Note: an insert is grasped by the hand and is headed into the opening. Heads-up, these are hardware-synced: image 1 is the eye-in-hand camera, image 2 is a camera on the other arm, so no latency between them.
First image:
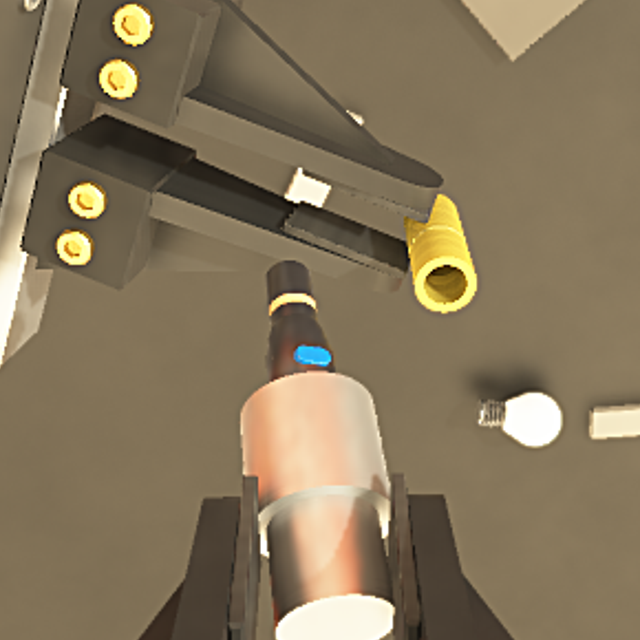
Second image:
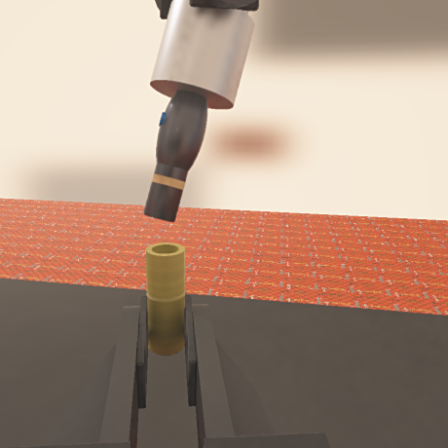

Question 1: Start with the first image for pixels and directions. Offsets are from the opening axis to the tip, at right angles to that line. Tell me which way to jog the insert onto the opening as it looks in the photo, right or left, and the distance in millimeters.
Right, 20.5 millimeters
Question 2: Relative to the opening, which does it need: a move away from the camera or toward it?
away
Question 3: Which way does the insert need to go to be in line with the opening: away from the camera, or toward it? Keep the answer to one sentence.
It needs to go away from the camera.
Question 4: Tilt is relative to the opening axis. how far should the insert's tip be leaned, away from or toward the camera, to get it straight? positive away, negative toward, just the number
+20°
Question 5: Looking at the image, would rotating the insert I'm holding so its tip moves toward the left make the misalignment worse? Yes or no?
Yes
